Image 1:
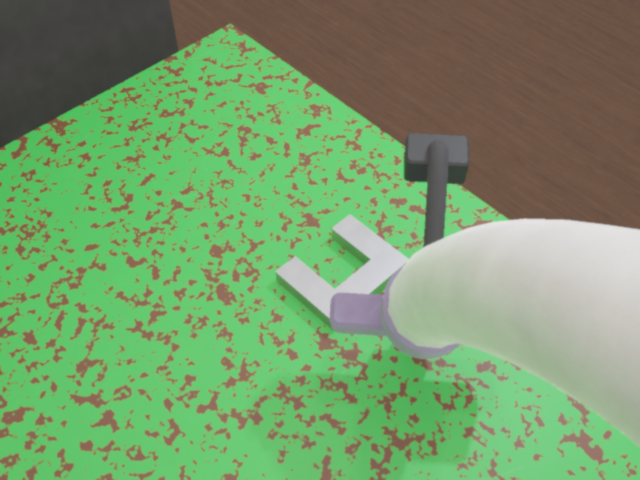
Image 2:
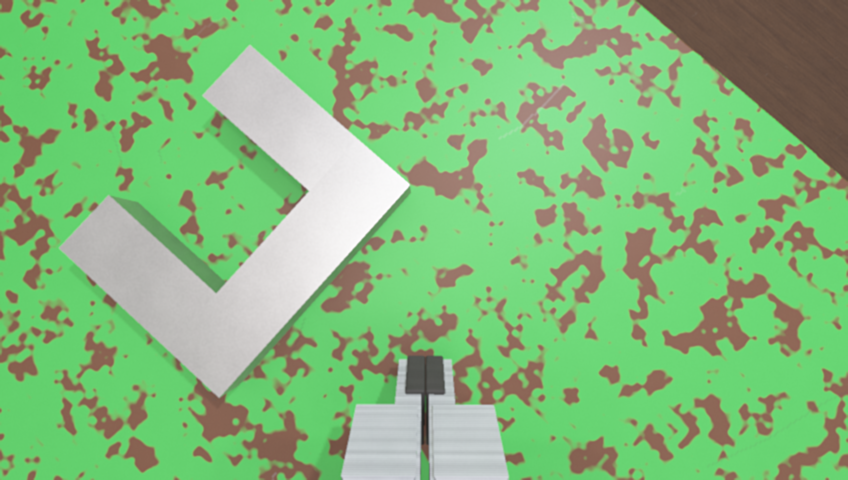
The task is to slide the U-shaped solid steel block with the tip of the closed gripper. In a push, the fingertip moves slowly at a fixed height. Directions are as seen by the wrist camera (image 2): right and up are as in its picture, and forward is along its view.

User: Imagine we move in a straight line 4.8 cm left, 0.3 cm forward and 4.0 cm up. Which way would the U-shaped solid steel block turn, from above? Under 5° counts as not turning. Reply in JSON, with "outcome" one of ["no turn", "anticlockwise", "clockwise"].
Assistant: {"outcome": "no turn"}

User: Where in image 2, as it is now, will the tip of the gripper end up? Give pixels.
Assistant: (289, 266)
